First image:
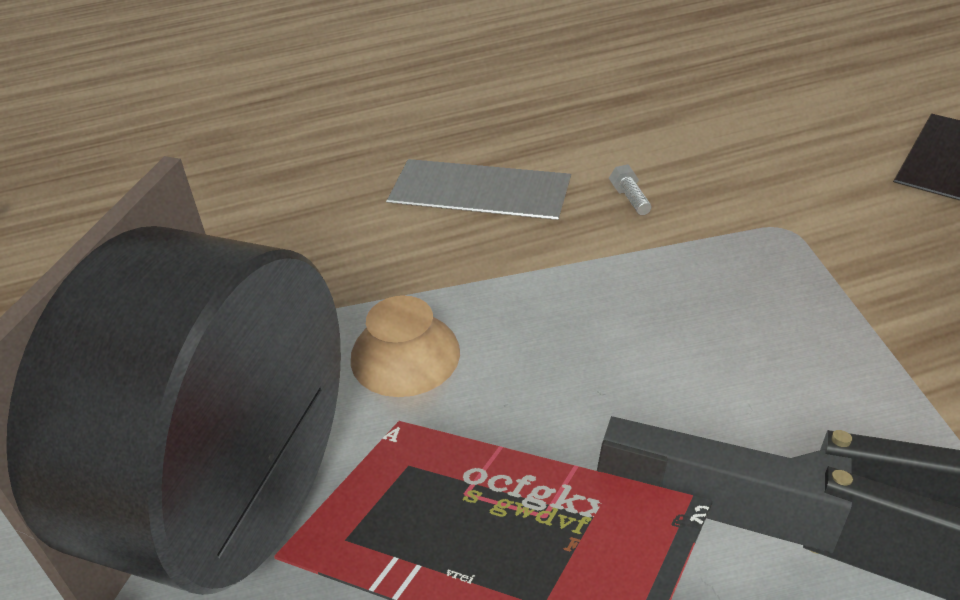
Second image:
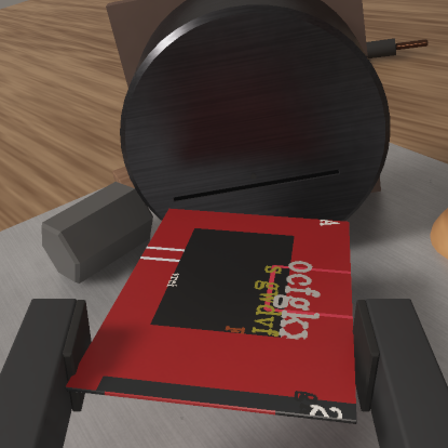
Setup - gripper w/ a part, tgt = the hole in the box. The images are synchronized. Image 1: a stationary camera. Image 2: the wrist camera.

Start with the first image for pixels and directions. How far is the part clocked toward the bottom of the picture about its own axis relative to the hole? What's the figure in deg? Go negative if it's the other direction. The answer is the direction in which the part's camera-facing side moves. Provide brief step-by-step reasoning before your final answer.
Across its leading end, its midline runs from [277, 553] to [395, 424]
Matched to the hole, that would run from [283, 567] to [392, 410]
So it's rolled about 11° toward the top of the picture
=> -11

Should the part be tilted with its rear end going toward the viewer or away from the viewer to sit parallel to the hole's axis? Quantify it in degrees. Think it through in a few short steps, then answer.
If it were straight, the part would be seen about 68° from end-on
It's seen about 58° from end-on
Its rear end leans 68 - 58 = 10° toward the viewer, so its leading end points away from the viewer
=> Away, 10°
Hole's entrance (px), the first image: [273, 466]
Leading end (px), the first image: [341, 483]
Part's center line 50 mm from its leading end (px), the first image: [522, 537]
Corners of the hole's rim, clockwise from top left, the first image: [318, 390], [319, 393], [221, 553], [220, 550]
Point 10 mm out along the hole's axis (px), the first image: [308, 475]
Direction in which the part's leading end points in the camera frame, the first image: [-0.88, -0.16, 0.44]
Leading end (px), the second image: [257, 216]
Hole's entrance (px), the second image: [255, 186]
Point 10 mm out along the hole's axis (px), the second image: [256, 201]
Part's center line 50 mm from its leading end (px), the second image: [233, 303]
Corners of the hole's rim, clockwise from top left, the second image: [176, 197], [335, 170], [335, 174], [177, 201]
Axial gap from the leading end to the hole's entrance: 19.3 mm
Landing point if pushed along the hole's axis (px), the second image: [255, 186]
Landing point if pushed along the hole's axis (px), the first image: [273, 465]

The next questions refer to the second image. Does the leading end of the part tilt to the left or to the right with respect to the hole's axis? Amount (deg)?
Right, 8°

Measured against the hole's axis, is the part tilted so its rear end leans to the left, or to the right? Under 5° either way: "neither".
Left

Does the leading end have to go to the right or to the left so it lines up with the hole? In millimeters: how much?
0.0 mm
